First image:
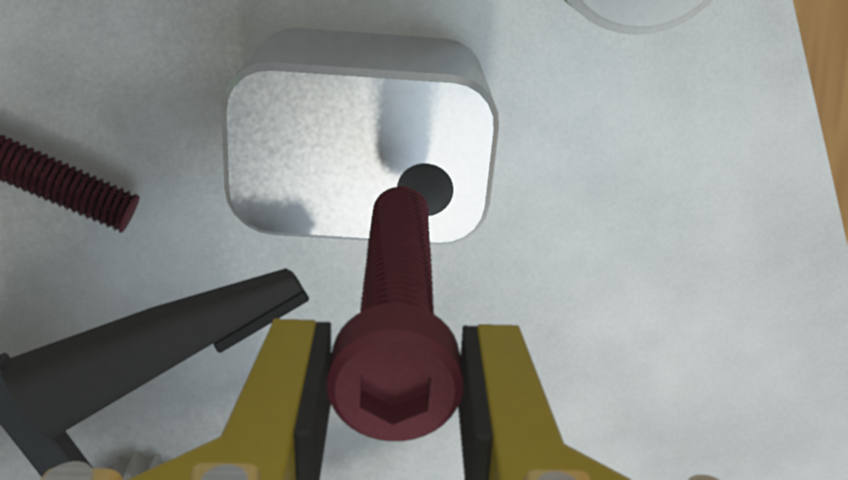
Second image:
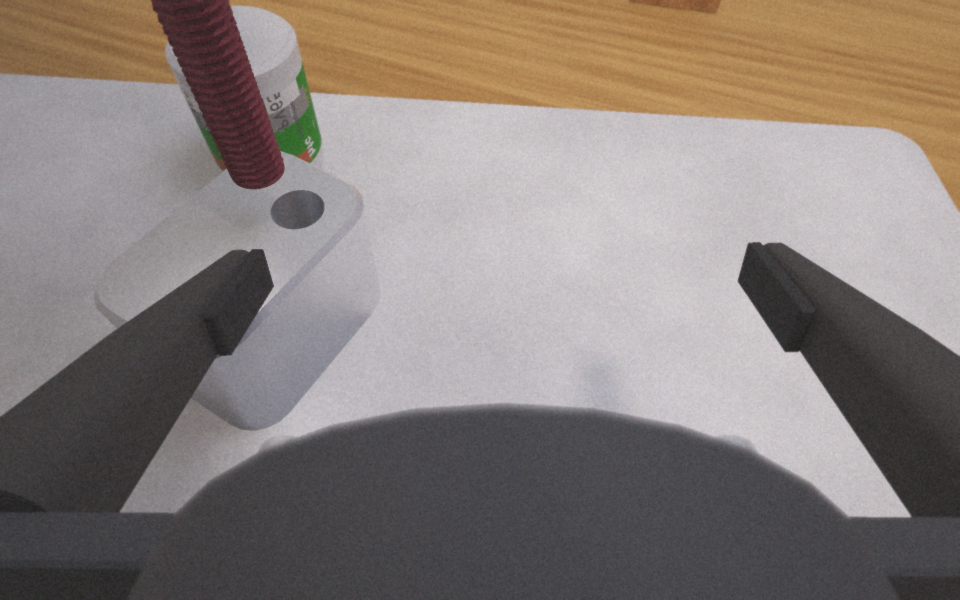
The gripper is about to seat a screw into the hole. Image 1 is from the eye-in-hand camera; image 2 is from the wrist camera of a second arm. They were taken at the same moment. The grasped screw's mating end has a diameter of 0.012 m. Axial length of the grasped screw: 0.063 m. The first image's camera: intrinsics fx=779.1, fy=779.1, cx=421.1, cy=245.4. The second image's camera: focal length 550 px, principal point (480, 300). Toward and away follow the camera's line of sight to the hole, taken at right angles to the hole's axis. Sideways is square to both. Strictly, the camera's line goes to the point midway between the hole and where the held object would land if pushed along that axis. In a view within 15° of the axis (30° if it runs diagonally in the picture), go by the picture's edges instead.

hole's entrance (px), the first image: (425, 190)
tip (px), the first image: (400, 211)
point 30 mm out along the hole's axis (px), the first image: (427, 247)
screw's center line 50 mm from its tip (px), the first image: (396, 342)
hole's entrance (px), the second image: (297, 209)
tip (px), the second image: (258, 171)
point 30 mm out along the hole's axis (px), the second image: (263, 108)
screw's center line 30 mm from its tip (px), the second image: (208, 45)
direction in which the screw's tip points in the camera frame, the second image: [-0.04, 0.55, 0.84]
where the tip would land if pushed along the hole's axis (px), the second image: (278, 221)
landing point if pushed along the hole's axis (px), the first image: (400, 182)
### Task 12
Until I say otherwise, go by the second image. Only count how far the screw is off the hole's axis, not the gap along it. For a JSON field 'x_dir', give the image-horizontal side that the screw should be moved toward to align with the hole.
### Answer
right
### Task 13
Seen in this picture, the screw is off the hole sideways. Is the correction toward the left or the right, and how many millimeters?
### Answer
Toward the right, 5.4 mm
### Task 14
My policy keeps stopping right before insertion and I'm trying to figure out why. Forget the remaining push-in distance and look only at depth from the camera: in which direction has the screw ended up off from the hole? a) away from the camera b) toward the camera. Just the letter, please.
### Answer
b
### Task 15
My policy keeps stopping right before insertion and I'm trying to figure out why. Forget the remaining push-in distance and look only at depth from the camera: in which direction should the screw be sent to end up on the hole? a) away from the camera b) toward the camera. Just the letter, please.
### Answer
a
